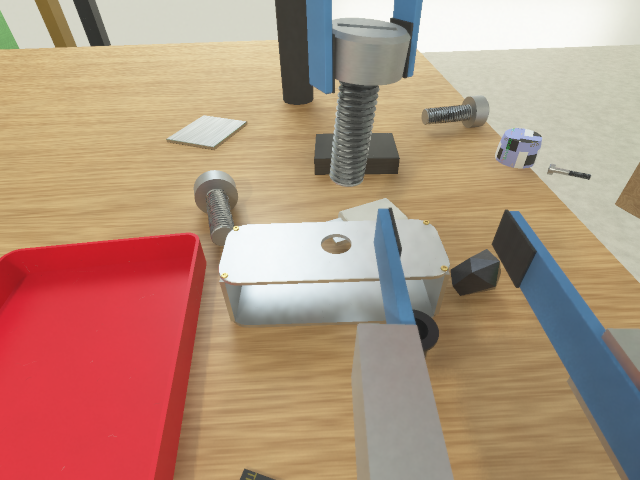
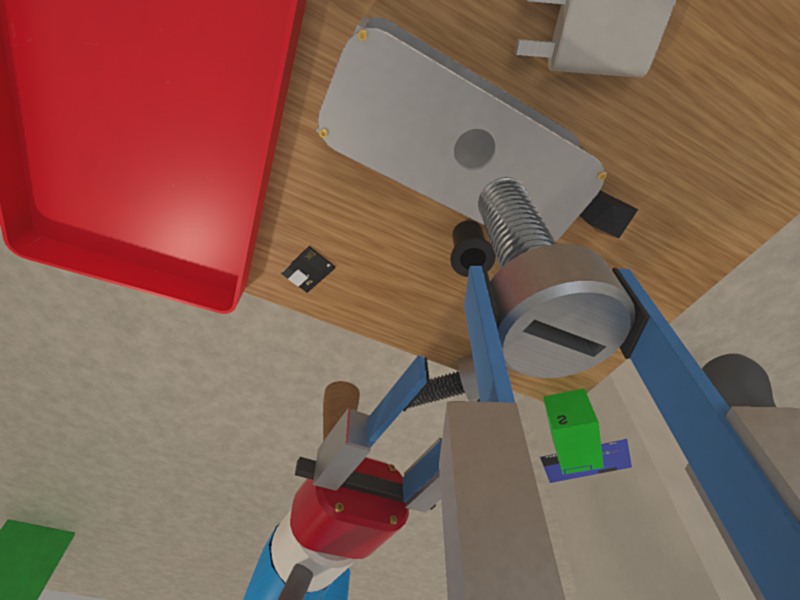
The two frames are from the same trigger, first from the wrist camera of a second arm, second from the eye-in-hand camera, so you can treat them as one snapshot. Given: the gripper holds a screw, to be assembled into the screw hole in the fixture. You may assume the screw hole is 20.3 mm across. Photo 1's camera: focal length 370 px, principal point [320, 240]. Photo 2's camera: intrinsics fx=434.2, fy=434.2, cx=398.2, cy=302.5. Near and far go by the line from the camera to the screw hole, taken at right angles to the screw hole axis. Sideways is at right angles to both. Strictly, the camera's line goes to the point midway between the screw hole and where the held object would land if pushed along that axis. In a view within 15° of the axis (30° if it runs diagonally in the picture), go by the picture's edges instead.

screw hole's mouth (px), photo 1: [336, 243]
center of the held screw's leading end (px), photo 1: [346, 178]
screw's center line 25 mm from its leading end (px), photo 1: [352, 137]
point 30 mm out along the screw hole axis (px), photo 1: [336, 205]
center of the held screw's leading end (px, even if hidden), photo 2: [501, 198]
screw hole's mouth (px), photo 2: [474, 150]
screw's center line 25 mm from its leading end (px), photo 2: [517, 233]
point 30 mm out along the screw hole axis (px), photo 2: [483, 174]
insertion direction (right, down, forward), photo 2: [0.01, -0.62, 0.78]
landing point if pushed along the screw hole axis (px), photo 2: [484, 155]
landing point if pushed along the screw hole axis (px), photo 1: [344, 243]
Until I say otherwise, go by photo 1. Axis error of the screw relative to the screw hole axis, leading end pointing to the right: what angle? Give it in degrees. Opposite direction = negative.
-5.6
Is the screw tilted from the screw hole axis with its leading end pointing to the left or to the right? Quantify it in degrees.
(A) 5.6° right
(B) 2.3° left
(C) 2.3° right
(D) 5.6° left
D
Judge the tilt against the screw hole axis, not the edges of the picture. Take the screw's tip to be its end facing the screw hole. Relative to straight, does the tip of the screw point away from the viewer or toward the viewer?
away
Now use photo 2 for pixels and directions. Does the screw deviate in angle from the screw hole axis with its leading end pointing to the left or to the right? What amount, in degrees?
left, 1.6°
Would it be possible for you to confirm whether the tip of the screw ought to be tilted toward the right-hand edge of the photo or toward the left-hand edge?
It ought to be tilted toward the right-hand edge.
